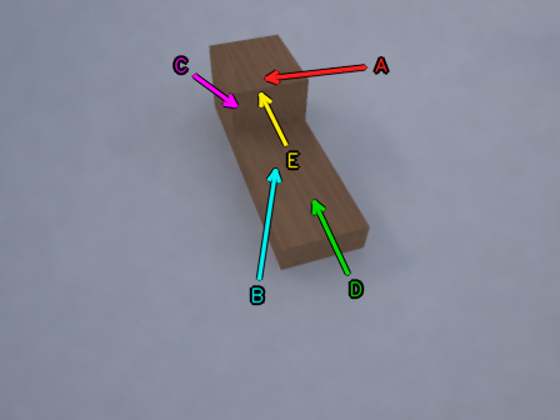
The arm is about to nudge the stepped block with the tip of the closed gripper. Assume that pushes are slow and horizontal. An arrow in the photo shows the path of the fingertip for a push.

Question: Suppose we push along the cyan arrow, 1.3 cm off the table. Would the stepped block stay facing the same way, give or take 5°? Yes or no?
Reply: No
